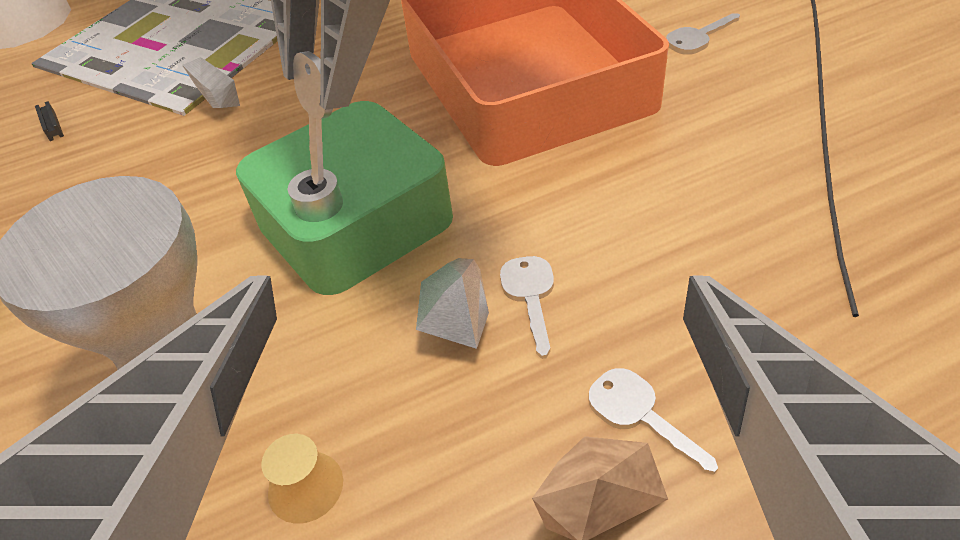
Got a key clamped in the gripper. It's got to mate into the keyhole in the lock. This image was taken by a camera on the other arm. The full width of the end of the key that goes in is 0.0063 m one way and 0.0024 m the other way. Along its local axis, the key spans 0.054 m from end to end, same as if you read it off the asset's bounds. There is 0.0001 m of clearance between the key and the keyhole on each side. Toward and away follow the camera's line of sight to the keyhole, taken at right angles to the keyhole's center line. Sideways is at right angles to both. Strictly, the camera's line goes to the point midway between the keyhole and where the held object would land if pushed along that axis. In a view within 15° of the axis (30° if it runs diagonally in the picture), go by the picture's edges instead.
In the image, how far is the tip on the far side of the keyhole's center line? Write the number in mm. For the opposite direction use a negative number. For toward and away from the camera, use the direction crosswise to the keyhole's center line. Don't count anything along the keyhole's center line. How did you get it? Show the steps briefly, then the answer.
Tip at (317, 183), keyhole at (312, 184)
Gap along the axis ≈ 6.7 mm
Pushed straight in, it lands at (321, 195)
Its miss has a component of 12.7 px closer to the camera
Scale that way ≈ 1.55 px/mm
Offset = 12.7 / 1.55 = 8.2 mm
Answer: -8.2
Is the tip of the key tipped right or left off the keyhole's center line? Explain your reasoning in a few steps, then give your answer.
Tip at (317, 183)
50 mm back along its center line: (311, 66)
If it were straight, that would be at (282, 76)
The difference has a component of 31.6 px right
At about 2.83 px/mm, that's 31.6 / 2.83 = 11.2 mm
Its upper end leans asin(11.2 / 50) = 13° that way, so its tip points left
Answer: Left
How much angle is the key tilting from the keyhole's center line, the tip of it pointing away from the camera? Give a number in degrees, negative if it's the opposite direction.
-5
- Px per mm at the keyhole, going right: 2.4
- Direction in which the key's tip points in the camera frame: [-0.10, 0.77, 0.63]
